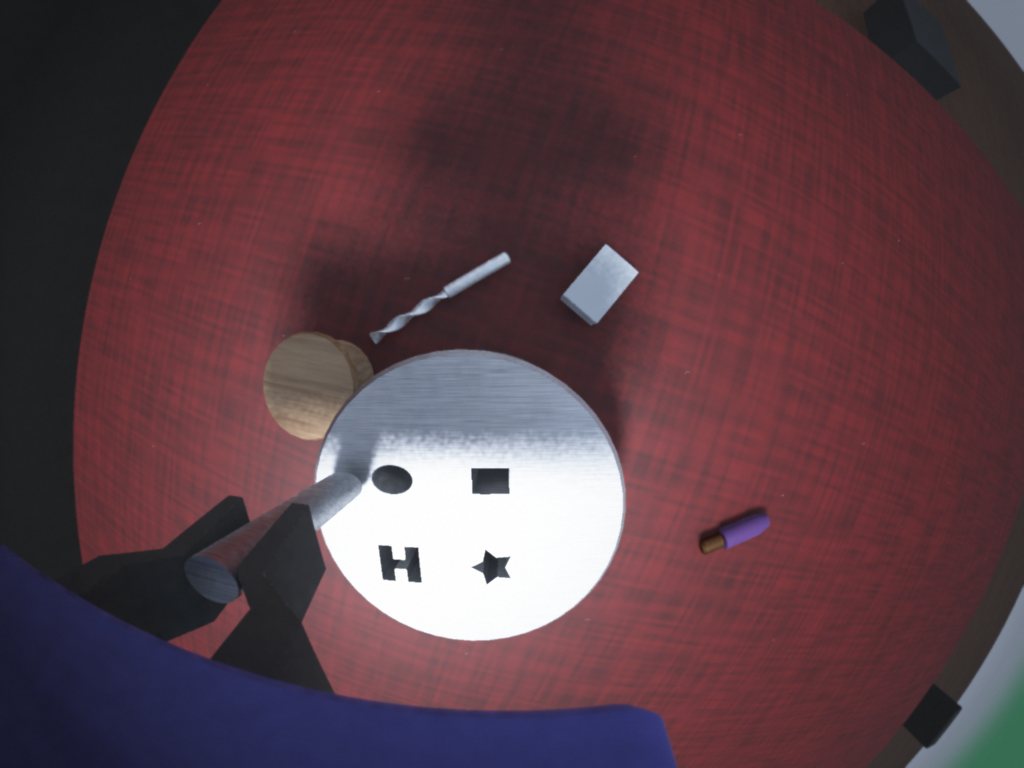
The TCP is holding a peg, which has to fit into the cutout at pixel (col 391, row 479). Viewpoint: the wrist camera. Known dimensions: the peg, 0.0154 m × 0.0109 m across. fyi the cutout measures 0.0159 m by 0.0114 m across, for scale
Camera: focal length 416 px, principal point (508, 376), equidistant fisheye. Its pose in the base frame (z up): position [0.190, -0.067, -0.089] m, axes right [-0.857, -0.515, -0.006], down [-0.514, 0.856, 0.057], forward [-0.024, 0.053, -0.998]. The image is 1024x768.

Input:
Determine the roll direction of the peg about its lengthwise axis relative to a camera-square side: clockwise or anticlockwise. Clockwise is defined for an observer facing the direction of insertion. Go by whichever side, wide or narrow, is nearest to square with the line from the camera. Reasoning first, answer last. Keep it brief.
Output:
Across its tip, its midline runs from (342, 471) to (344, 499)
Square to the camera, that would run from (334, 473) to (351, 497)
So it's rolled about 34° clockwise
=> clockwise

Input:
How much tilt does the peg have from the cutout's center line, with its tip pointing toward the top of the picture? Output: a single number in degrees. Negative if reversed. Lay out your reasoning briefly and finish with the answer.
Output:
Tip at (343, 486)
50 mm back along its center line: (274, 534)
If it were straight, that would be at (275, 541)
The difference has a component of 6.9 px toward the top of the picture
At about 3.46 px/mm, that's 6.9 / 3.46 = 2.0 mm
Its tail end leans asin(2.0 / 50) = 2° that way, so its tip points toward the bottom of the picture
=> -2

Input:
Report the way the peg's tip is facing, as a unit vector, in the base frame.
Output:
[-0.02, 0.04, -1.00]

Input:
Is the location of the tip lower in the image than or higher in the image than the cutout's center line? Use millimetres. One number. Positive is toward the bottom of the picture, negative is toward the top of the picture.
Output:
1.6

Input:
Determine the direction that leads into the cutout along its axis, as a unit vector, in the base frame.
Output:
[0.00, 0.00, -1.00]

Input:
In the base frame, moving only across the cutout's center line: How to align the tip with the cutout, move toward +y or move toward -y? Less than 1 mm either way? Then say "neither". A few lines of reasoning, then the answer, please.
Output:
Move to the right ≈ 17.4 mm, along [-0.86, -0.51, 0.00]
Move toward the bottom of the picture ≈ -1.6 mm, along [-0.51, 0.86, 0.00]
y: 17.4 × -0.51 + -1.6 × 0.86 = -10.2 mm
=> -y

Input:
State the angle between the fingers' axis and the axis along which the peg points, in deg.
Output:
13

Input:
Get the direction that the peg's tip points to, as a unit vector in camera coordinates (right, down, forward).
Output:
[0.00, -0.02, 1.00]

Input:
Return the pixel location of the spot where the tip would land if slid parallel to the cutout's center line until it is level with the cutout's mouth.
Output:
(349, 481)
